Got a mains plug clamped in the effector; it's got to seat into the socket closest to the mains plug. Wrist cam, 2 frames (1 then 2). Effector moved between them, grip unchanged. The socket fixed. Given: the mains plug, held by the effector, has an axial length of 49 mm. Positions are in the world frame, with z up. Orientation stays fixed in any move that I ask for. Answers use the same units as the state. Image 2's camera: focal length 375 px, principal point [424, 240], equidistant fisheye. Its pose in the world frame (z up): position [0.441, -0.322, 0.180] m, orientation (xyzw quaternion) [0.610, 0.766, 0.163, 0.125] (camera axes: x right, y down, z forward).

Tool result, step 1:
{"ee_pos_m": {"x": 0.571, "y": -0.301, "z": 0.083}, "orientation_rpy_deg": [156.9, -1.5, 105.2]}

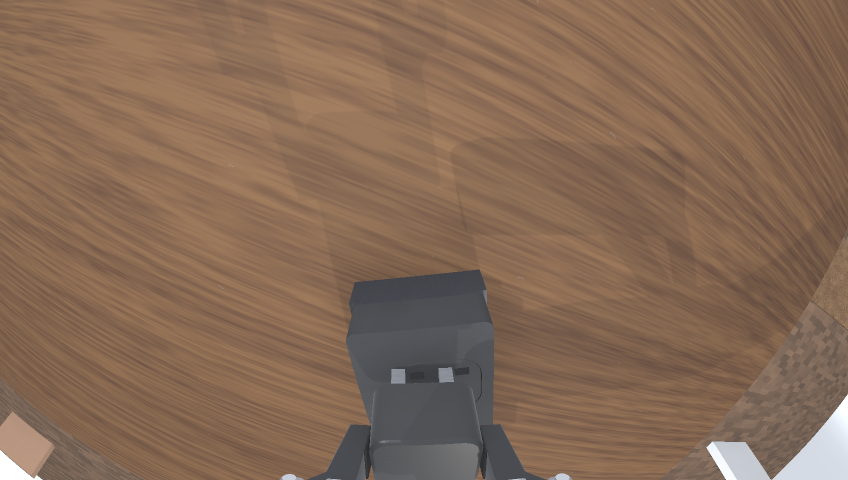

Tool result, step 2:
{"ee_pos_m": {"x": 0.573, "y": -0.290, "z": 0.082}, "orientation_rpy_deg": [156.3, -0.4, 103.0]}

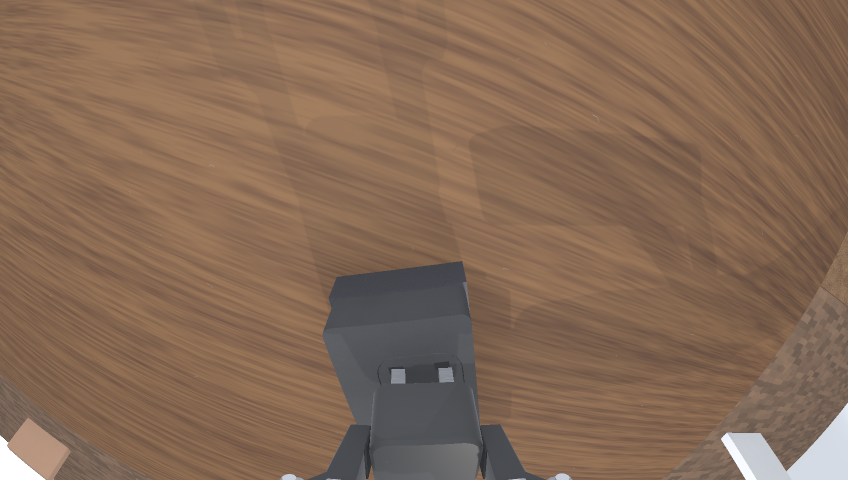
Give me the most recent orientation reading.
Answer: [156.3, -0.4, 103.0]
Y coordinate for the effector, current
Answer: -0.290
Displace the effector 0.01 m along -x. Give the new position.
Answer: {"x": 0.563, "y": -0.290, "z": 0.082}
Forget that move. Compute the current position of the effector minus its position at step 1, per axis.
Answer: {"x": 0.002, "y": 0.011, "z": -0.001}
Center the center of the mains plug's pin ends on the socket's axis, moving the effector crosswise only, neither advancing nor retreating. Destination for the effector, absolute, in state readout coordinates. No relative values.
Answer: {"x": 0.573, "y": -0.290, "z": 0.082}
